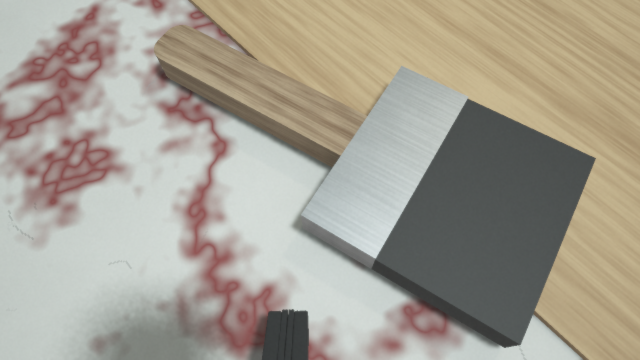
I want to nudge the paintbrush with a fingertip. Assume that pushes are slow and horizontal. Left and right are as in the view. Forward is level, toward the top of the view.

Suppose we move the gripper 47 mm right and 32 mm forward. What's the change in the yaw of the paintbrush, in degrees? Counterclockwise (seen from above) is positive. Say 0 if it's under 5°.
20
